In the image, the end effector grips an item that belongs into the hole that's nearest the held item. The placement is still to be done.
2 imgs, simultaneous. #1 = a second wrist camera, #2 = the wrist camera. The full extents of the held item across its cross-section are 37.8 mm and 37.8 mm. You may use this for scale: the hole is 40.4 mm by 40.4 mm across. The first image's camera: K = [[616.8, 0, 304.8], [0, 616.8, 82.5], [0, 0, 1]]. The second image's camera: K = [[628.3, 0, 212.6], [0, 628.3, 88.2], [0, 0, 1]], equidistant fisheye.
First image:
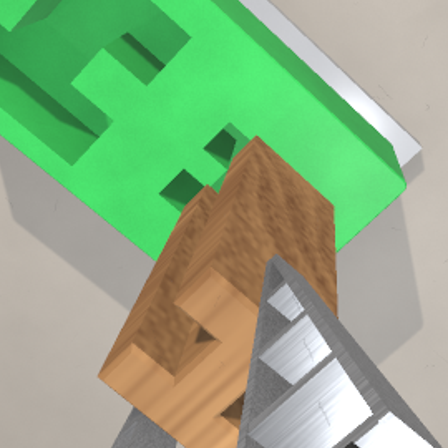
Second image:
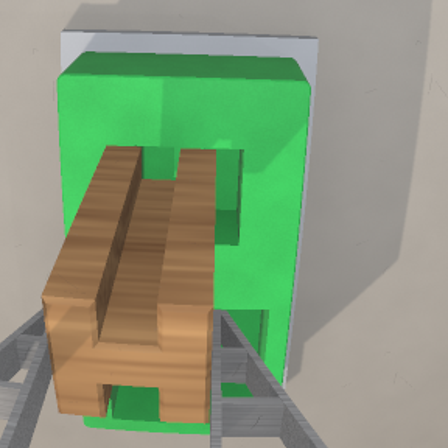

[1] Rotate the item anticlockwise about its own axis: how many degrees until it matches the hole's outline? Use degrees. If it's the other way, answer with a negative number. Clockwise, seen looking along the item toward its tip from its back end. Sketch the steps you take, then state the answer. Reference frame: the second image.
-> Across its tip, its midline runs from (111, 193) to (211, 197)
Matched to the hole, that would run from (111, 193) to (211, 197)
So it's rolled about 0°
Final answer: 0
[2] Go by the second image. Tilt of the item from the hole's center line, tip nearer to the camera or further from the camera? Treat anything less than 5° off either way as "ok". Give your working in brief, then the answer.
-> If it were straight, the item would be seen about 25° from end-on
It's seen about 27° from end-on
Its back end leans 27 - 25 = 2° further from the camera, so its tip points nearer to the camera
Final answer: ok
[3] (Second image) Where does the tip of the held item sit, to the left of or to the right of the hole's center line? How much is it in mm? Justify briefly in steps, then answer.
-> Tip at (161, 195), hole at (188, 197)
Gap along the axis ≈ 13.5 mm
Pushed straight in, it lands at (164, 180)
Its miss has a component of 26.1 px to the left
Scale that way ≈ 2.66 px/mm
Offset = 26.1 / 2.66 = 9.8 mm
Final answer: 9.8 mm left
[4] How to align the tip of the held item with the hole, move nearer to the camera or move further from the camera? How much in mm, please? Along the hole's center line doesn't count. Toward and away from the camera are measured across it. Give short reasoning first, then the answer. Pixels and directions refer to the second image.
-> The second image: tip at (161, 195), hole at (188, 197)
The first image: tip at (259, 204), hole at (233, 192)
Let g be the gap along the axis, d the offset away from the second image's camera, and s the offset to the right in the second image
s ≈ -9.8 mm
In the second image it looks 0.2 mm out along the axis: 0.42 g + 0.91 d + 0.04 s = 0.2
In the first image it looks 1.6 mm out along the axis: 0.44 g - 0.52 d + 0.73 s = 1.6
Solving: g = 13.4 mm, d = -5.5 mm
Final answer: 5.5 mm further
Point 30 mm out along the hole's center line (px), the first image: (222, 231)
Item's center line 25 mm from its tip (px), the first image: (251, 237)
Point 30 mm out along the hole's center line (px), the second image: (184, 235)
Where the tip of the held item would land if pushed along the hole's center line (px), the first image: (262, 188)
